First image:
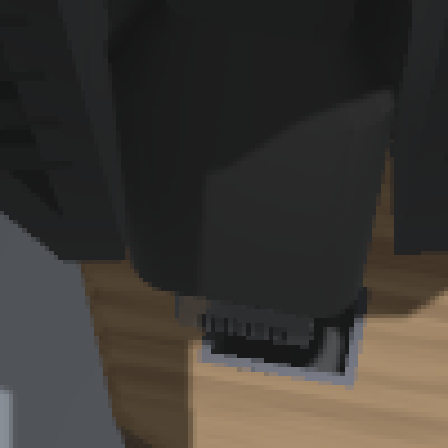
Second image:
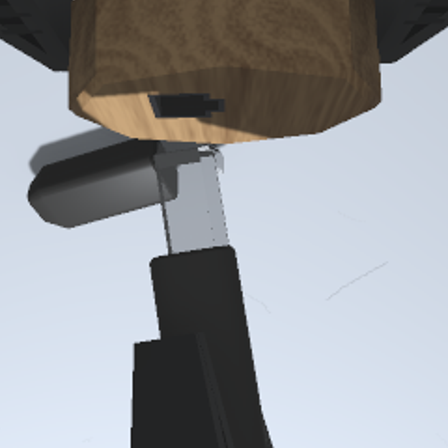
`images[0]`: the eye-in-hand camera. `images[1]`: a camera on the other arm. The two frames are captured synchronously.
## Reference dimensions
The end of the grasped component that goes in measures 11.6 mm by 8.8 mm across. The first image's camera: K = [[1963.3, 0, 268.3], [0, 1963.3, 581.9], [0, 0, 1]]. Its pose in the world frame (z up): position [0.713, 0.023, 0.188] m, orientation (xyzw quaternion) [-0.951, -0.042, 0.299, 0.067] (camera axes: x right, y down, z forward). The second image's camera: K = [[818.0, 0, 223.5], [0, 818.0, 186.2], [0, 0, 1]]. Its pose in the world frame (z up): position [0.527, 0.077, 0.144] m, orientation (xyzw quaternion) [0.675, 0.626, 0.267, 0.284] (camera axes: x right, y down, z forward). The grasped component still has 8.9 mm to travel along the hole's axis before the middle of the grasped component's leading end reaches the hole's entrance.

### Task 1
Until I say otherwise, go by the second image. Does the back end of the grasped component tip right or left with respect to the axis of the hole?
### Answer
Right
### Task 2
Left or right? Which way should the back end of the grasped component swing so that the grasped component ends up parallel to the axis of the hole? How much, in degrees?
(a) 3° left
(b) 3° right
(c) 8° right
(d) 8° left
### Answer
d
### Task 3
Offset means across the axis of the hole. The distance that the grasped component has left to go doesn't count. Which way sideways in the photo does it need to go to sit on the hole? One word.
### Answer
right
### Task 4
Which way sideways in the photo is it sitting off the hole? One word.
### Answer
left
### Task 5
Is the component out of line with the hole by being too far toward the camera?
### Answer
Yes
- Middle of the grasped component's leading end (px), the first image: [249, 301]
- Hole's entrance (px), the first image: [284, 324]
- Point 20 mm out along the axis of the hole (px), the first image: [286, 272]
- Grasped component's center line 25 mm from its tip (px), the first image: [254, 182]
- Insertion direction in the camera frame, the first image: [0.00, 0.08, 1.00]
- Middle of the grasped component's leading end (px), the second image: [178, 158]
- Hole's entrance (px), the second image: [181, 106]
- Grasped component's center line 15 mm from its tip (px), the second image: [193, 255]
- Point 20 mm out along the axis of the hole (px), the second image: [183, 232]
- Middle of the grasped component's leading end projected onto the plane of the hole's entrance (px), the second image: [177, 101]
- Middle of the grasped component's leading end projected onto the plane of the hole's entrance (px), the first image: [250, 323]
